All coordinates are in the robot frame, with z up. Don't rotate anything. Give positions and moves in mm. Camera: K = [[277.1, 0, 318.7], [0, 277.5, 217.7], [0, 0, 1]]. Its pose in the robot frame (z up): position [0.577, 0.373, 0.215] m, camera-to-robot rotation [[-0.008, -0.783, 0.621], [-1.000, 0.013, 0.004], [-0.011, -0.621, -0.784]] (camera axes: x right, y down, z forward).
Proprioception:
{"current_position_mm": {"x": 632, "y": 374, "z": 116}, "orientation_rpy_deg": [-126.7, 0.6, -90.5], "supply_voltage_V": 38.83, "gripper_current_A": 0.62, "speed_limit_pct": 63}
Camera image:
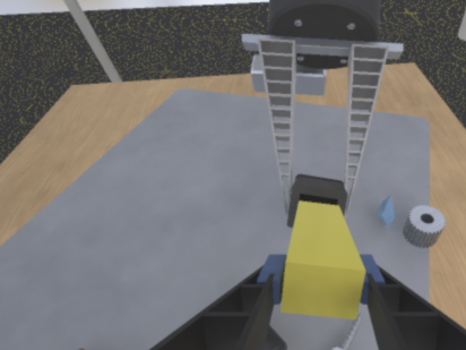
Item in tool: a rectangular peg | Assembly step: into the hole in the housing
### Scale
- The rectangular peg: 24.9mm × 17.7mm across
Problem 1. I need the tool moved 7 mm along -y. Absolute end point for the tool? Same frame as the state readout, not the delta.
{"x": 632, "y": 367, "z": 116}
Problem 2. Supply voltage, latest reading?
38.83 V
